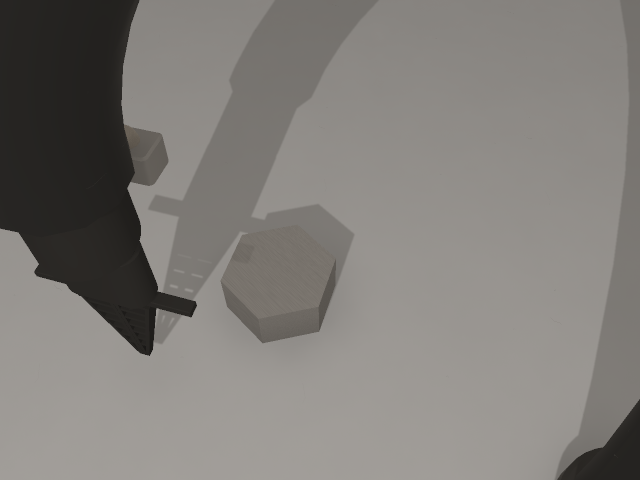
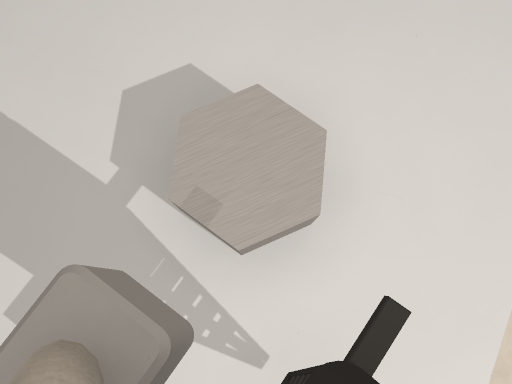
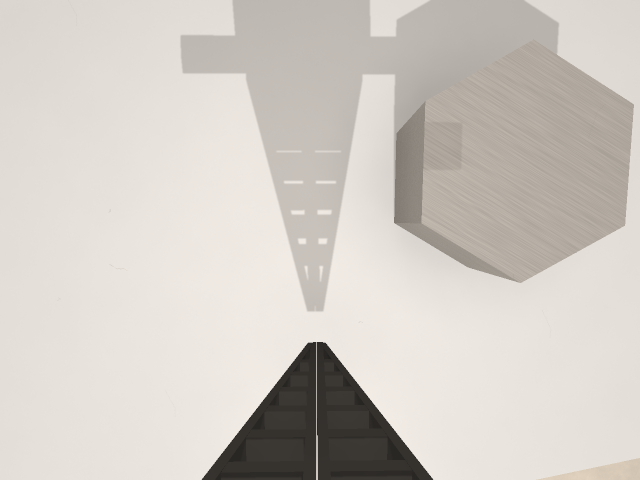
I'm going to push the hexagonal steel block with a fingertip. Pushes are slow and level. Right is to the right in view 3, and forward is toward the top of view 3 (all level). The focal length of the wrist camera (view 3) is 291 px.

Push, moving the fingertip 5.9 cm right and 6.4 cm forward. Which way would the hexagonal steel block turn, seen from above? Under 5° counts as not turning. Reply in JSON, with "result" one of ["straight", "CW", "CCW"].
{"result": "straight"}
